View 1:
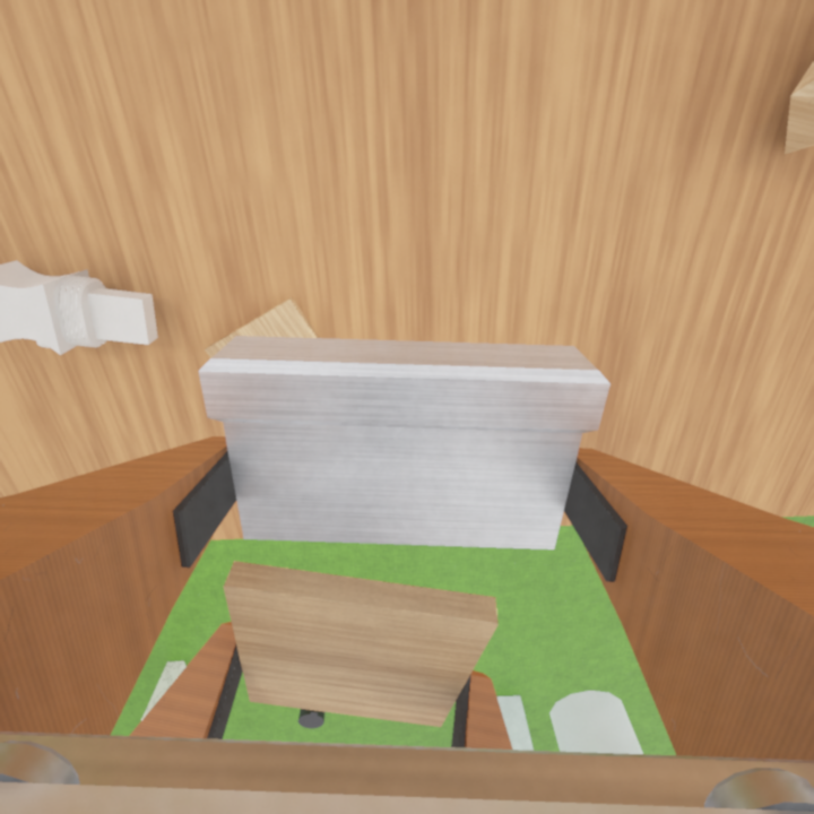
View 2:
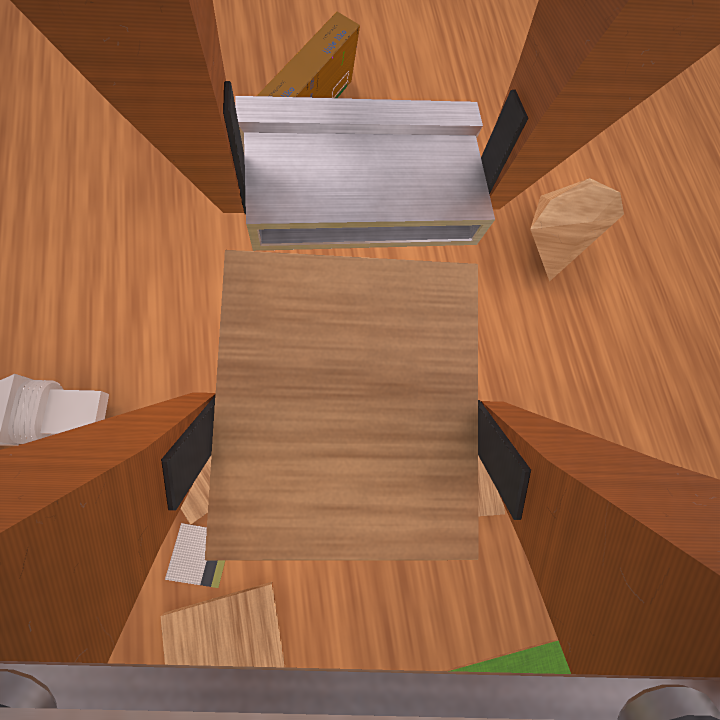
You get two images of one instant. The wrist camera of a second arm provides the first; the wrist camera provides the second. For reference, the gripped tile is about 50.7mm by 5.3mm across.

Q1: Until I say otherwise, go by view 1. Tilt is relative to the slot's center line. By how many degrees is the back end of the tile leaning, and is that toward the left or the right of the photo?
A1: 5°, toward the left.
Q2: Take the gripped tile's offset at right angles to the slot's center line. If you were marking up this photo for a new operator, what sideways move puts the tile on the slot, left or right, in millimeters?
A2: Right, 7 mm
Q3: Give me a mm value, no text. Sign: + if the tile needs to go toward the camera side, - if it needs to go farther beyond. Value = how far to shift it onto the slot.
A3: -7
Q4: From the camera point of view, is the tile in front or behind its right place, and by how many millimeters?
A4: In front, 7 mm
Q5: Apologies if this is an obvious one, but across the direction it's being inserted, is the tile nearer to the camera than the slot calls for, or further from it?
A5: nearer
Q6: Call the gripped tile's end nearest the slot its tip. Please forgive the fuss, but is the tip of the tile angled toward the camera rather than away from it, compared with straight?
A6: Yes
